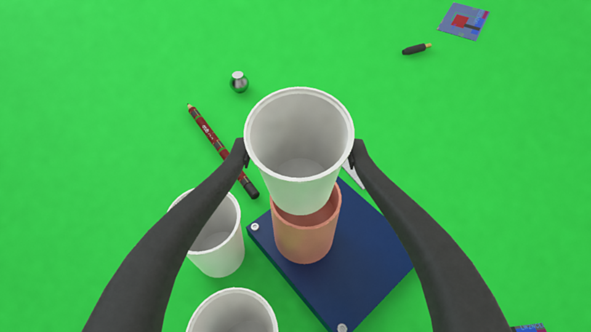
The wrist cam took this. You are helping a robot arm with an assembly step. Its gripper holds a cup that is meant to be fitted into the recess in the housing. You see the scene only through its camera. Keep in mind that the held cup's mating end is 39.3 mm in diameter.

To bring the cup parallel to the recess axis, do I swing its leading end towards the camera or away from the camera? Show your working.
If it were straight, the cup would be seen about 32° from end-on
It's seen about 22° from end-on
Its tail end leans 32 - 22 = 10° towards the camera, so its leading end points away from the camera
=> towards
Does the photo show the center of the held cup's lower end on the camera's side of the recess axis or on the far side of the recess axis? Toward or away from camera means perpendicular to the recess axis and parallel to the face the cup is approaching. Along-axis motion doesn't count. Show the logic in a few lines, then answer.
Leading end at (300, 185), recess at (305, 196)
Gap along the axis ≈ 8.1 mm
Pushed straight in, it lands at (300, 191)
Its miss has a component of 4.1 px away from the camera
Scale that way ≈ 1.34 px/mm
Offset = 4.1 / 1.34 = 3.1 mm
=> far side
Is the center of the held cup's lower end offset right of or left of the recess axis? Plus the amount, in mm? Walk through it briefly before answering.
Leading end at (300, 185), recess at (305, 196)
Gap along the axis ≈ 8.1 mm
Pushed straight in, it lands at (300, 191)
Its miss has a component of 5.4 px left
Scale that way ≈ 1.55 px/mm
Offset = 5.4 / 1.55 = 3.5 mm
=> left, 3.5 mm
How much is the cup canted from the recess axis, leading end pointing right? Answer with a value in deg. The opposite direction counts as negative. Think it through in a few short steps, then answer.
Leading end at (300, 185)
50 mm back along its center line: (299, 146)
If it were straight, that would be at (301, 132)
The difference has a component of 1.6 px left
At about 2.01 px/mm, that's 1.6 / 2.01 = 0.8 mm
Its tail end leans asin(0.8 / 50) = 1° that way, so its leading end points right
=> 1
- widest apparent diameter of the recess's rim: 66 px
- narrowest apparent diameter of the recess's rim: 57 px
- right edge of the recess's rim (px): (338, 197)
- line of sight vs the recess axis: 30 deg
